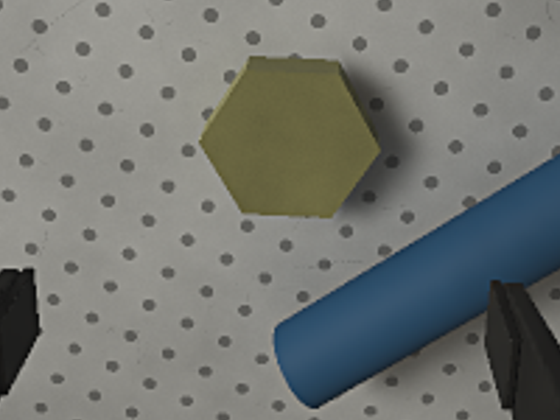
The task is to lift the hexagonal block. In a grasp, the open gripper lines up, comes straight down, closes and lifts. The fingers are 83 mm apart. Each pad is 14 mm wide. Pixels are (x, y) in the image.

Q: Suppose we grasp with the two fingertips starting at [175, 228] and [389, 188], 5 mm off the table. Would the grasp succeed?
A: No.
